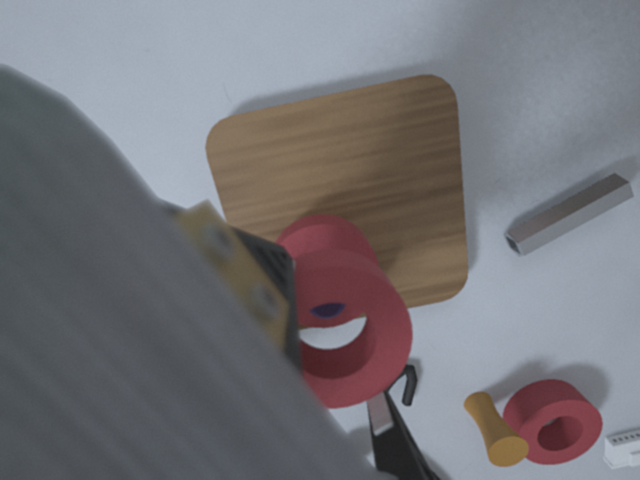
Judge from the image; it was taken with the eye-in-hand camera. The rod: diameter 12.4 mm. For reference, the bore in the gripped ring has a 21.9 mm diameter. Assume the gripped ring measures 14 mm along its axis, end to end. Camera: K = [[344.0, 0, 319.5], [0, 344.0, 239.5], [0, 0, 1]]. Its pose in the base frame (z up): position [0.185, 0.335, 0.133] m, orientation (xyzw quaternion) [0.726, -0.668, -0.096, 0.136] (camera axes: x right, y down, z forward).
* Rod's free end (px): (326, 304)
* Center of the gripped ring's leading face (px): (328, 315)
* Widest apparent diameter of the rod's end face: 29 px
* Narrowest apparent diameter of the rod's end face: 25 px
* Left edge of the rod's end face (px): (312, 306)
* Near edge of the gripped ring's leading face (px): (320, 249)
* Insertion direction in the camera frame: [-0.04, -0.33, 0.94]
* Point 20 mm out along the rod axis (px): (331, 344)
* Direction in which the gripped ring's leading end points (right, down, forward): [-0.06, -0.27, 0.96]
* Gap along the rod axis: 6.2 mm
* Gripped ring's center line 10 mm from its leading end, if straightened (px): (331, 335)
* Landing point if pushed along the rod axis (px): (327, 304)

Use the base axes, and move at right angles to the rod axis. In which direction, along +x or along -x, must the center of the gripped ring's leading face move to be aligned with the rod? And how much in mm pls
+x, 0.1 mm

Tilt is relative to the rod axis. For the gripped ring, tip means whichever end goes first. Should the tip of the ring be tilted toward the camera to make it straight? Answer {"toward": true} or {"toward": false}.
{"toward": true}

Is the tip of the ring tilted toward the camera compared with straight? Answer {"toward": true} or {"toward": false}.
{"toward": false}

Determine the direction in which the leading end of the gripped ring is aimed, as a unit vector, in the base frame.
[-0.06, 0.01, -1.00]

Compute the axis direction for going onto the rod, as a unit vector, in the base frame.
[0.00, 0.00, -1.00]

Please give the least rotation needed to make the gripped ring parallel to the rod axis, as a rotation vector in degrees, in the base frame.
[0, -3, 0]
